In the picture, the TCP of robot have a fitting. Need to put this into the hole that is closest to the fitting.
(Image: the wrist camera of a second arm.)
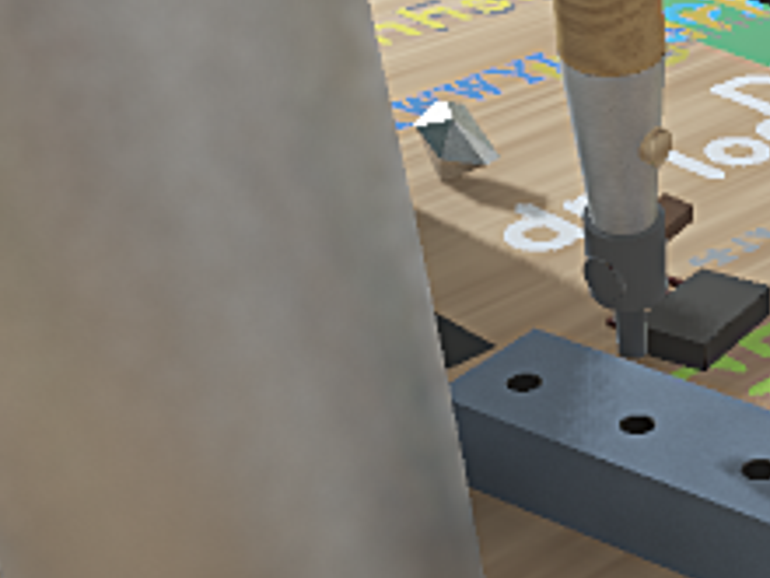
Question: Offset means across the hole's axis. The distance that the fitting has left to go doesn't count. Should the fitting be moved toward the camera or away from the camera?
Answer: toward the camera
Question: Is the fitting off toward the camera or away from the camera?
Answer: away from the camera
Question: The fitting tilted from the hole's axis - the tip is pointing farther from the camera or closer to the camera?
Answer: farther
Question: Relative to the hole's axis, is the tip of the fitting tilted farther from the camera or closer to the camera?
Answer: farther
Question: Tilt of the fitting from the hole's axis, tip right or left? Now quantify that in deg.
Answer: 0 degrees
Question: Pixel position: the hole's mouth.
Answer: (637, 424)
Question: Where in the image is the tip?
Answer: (632, 350)
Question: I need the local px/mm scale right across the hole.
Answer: 6.1
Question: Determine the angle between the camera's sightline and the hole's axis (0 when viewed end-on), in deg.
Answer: 58 degrees
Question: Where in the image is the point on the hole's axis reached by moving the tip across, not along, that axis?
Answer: (633, 368)
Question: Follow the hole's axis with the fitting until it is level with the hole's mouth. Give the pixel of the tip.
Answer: (637, 405)
